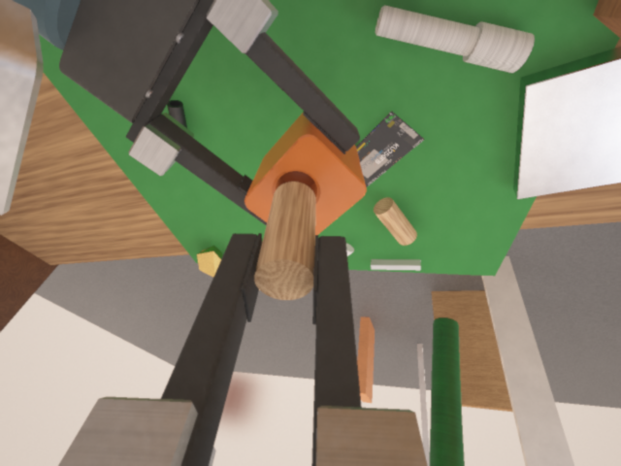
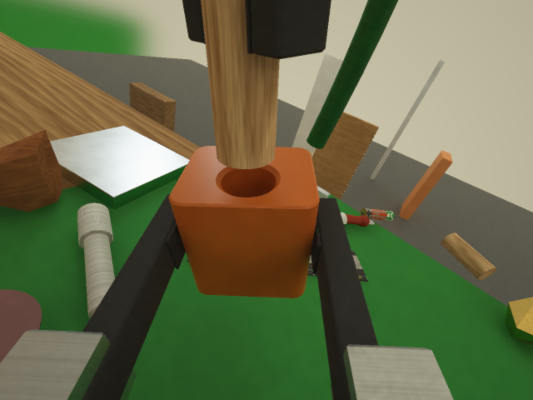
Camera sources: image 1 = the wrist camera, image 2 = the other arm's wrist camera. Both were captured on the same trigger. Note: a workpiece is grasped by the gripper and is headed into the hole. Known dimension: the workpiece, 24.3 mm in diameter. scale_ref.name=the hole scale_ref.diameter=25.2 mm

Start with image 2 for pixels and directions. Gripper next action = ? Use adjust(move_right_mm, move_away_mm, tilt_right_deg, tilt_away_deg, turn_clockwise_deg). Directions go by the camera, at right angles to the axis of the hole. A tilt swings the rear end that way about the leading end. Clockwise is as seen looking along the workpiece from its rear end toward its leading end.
adjust(0.4, 0.2, -2, -2, 0)
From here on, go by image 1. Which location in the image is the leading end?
(294, 200)
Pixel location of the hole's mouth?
(296, 192)
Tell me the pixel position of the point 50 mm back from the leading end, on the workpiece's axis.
(286, 263)
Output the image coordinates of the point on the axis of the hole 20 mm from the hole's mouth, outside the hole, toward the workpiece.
(293, 209)
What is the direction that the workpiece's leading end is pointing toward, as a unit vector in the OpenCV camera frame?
[0.02, -0.63, 0.77]
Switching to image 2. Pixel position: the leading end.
(246, 155)
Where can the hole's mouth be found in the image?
(248, 177)
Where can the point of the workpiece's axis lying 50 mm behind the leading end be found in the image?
(242, 3)
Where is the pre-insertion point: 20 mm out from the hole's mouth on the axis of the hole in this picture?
(245, 135)
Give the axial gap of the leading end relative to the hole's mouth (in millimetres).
11.5 mm
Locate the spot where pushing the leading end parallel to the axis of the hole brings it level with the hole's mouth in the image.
(247, 178)
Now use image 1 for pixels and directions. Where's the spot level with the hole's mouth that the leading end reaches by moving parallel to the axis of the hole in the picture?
(296, 191)
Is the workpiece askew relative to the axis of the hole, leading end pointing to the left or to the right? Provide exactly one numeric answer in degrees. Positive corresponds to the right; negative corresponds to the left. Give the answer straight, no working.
-1.4
